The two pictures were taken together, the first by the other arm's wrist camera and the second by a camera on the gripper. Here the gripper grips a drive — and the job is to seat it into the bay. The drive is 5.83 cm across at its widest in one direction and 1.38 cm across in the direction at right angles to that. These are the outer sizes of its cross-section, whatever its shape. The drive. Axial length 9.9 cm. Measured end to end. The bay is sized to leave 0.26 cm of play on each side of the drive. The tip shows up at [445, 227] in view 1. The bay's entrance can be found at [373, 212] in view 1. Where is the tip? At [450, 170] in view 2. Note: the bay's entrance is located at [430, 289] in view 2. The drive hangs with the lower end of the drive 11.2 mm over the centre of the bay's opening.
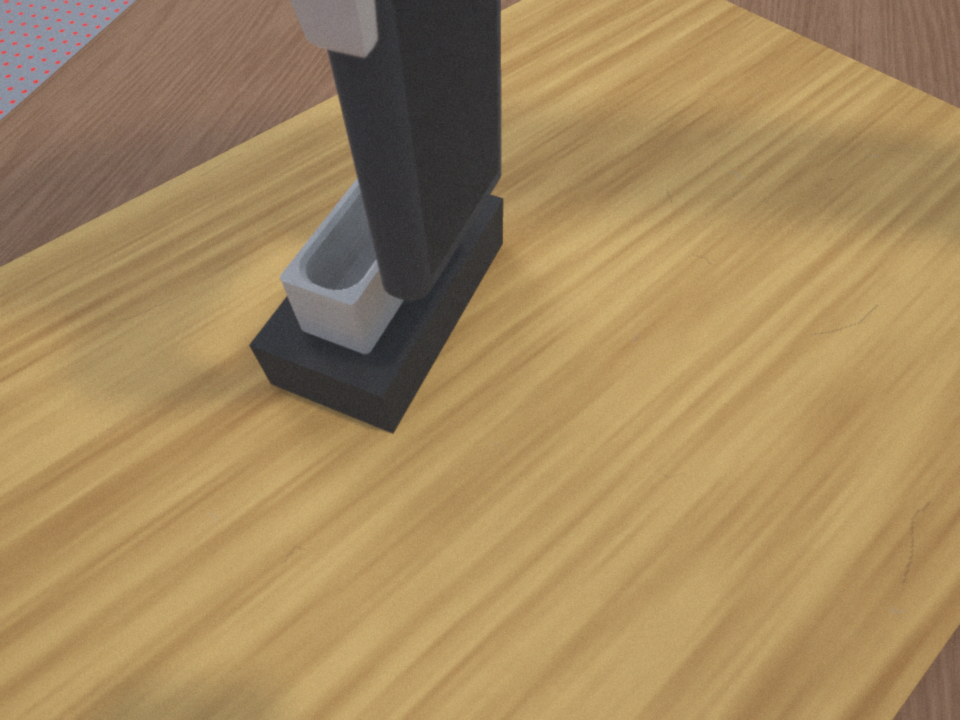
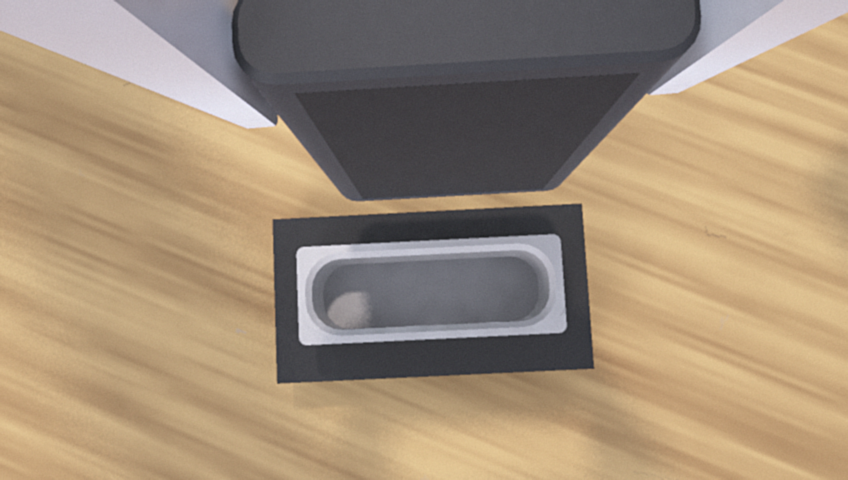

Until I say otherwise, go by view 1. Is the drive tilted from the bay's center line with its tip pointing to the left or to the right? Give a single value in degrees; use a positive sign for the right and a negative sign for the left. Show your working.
Tip at [445, 227]
50 mm back along its center line: [429, 66]
If it were straight, that would be at [430, 67]
The difference has a component of 0.5 px to the left
At about 4.46 px/mm, that's 0.5 / 4.46 = 0.1 mm
Its rear end leans asin(0.1 / 50) = 0° that way
So: 0
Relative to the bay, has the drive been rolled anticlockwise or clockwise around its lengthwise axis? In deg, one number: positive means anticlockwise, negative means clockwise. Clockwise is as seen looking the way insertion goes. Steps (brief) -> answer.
Across its tip, its midline runs from [427, 221] to [464, 232]
Matched to the bay, that would run from [428, 221] to [464, 232]
So it's rolled about 0°
So: 0
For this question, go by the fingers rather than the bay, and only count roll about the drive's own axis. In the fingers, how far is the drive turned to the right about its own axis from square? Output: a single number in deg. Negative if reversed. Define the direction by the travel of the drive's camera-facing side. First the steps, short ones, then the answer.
Across its tip, its midline runs from [427, 221] to [464, 232]
Square in the fingers, that would run from [427, 222] to [464, 232]
So it's rolled about 1° to the left
So: -1
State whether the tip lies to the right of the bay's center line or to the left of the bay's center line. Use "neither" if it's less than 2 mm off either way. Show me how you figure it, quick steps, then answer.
Tip at [445, 227], bay at [373, 212]
Gap along the axis ≈ 11.2 mm
Pushed straight in, it lands at [448, 254]
Its miss has a component of 67.0 px to the right
Scale that way ≈ 3.25 px/mm
Offset = 67.0 / 3.25 = 20.6 mm
So: Right
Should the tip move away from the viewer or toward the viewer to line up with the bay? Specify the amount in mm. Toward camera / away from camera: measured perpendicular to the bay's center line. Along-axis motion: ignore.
22.2 mm away
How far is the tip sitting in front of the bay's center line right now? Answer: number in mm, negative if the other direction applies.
22.2
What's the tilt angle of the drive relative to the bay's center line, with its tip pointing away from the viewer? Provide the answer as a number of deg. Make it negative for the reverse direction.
0
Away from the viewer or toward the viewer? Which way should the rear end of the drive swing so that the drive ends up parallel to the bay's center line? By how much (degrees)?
0 degrees
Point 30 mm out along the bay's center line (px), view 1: [356, 133]
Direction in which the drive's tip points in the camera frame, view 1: [0.03, 0.56, 0.83]
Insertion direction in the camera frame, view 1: [0.03, 0.56, 0.83]
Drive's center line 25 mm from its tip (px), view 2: [452, 148]
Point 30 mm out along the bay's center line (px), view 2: [429, 284]
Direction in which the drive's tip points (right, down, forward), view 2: [0.03, 0.10, 0.99]
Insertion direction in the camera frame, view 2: [0.03, 0.11, 0.99]
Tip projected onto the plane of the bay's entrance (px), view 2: [449, 178]
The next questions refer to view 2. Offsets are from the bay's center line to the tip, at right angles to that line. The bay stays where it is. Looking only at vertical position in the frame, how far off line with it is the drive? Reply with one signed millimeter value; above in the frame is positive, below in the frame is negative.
+29.8 mm
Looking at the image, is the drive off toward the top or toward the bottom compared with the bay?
It's off toward the top of the image.
